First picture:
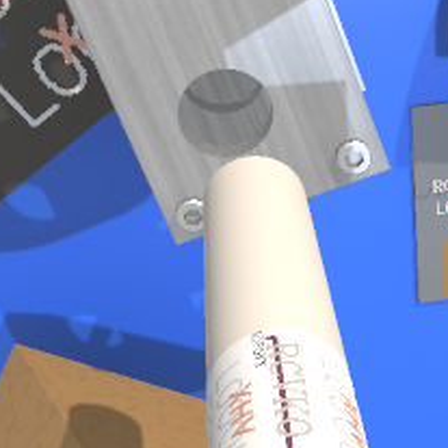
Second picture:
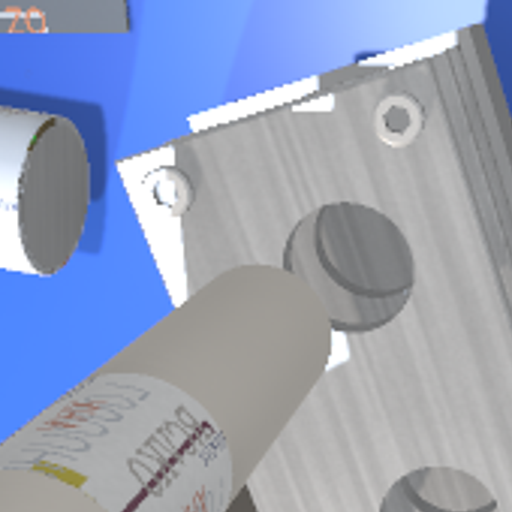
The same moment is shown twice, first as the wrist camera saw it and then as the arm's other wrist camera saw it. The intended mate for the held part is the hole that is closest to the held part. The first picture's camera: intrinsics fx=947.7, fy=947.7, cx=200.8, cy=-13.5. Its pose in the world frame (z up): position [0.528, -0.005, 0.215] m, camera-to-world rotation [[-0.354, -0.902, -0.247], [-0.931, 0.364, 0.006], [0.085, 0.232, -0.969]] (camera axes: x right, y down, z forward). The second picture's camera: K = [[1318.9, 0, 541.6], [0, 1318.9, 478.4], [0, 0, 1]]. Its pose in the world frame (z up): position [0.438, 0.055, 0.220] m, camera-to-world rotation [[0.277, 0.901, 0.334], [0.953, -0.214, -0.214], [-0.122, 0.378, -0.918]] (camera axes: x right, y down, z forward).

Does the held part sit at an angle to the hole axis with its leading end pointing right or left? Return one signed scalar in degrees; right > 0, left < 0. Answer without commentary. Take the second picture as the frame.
0
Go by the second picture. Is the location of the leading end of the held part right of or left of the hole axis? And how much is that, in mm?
3.3 mm left
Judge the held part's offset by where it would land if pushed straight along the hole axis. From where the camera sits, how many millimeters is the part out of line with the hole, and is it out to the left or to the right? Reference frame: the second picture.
3.3 mm, to the left
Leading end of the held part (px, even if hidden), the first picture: (254, 200)
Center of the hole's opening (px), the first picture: (225, 113)
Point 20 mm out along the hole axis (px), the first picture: (228, 163)
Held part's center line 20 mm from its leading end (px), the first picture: (264, 277)
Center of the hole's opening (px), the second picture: (348, 269)
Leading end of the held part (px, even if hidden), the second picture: (264, 332)
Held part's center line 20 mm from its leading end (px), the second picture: (212, 386)
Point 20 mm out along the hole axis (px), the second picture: (318, 304)
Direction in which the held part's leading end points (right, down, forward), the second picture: [0.04, -0.36, 0.93]
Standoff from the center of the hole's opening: 32.7 mm
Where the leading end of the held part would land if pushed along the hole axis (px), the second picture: (323, 268)
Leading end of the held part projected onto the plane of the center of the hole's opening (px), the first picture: (243, 112)
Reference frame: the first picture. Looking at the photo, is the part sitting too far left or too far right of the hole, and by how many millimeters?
Too far right, 3.3 mm
